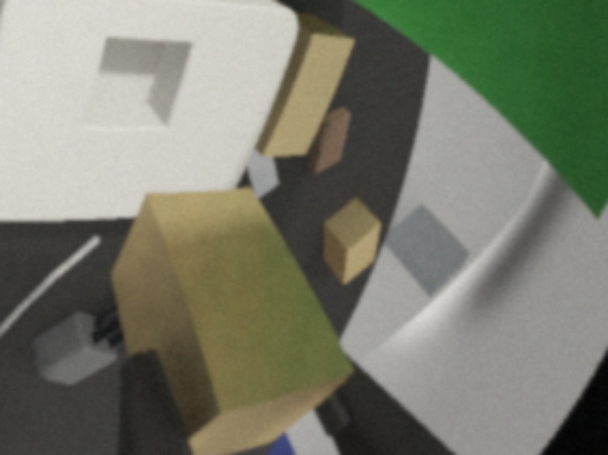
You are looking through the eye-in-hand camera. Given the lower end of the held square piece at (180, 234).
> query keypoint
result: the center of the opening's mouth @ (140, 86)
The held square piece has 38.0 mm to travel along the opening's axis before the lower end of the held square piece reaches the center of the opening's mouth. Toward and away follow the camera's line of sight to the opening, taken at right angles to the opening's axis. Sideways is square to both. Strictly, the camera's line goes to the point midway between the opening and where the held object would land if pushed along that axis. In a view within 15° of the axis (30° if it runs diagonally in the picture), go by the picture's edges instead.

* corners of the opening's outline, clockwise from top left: (107, 38), (194, 43), (167, 128), (83, 128)
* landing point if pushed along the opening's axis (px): (124, 137)
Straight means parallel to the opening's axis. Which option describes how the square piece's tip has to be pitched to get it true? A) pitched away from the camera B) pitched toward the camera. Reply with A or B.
B
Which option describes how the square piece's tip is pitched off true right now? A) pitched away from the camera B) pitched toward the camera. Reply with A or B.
A
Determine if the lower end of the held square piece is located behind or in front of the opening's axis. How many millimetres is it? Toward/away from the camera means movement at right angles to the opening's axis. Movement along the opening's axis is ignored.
11.3 mm behind
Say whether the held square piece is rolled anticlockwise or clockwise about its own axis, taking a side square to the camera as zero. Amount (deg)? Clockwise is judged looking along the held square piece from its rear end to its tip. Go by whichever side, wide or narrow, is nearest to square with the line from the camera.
35 degrees clockwise
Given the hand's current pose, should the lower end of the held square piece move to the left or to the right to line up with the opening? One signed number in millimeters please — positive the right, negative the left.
11.0
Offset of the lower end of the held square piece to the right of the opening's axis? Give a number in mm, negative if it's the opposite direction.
-11.0
